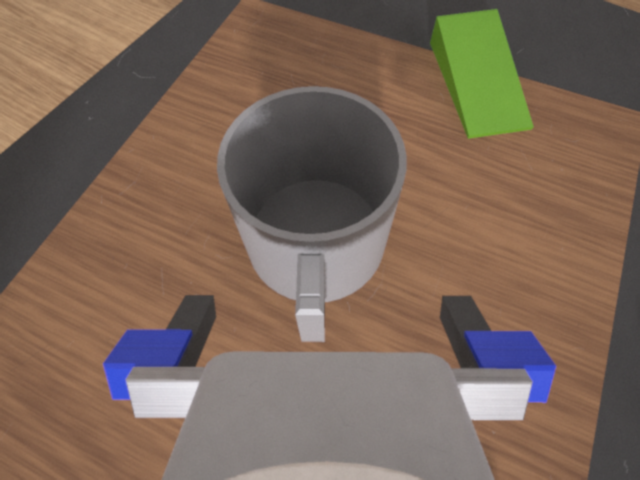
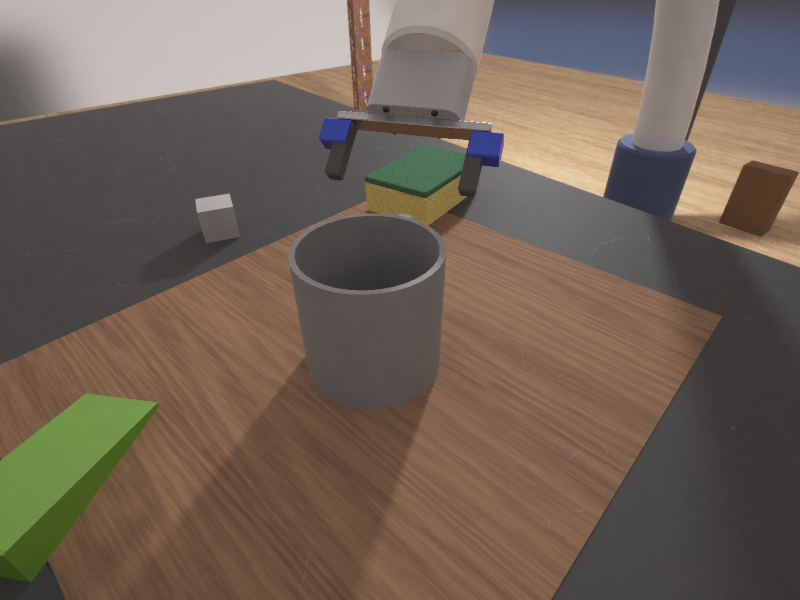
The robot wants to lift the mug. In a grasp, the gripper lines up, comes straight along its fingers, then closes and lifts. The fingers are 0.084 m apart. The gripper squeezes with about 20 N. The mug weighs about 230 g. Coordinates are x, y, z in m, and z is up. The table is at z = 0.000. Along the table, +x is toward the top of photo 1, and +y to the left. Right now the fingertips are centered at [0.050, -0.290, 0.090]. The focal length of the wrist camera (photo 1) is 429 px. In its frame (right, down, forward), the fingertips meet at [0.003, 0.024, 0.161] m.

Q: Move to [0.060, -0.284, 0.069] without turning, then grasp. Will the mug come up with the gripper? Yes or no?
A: Yes
